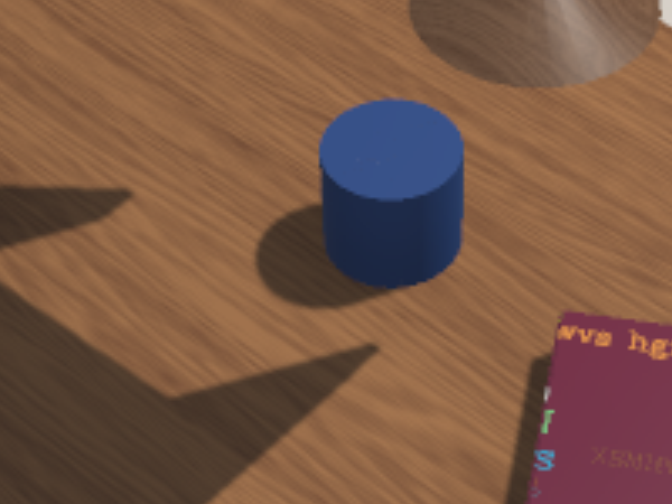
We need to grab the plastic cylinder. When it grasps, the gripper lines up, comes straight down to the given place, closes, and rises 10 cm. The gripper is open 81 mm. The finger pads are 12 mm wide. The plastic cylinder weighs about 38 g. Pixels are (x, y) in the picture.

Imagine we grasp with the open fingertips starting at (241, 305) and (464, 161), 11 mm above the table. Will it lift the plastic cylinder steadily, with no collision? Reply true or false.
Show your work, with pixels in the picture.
Way in: clear.
The fingers overlap it by 24 mm from their tips.
Width at the pads: 39 mm
Once gripped, the pads press on it head-on.
Weight: about 38 g
Center of mass: (392, 192), 0 mm horizontally from the middle of where it's gripped
The pads can hold that.
Answer: true
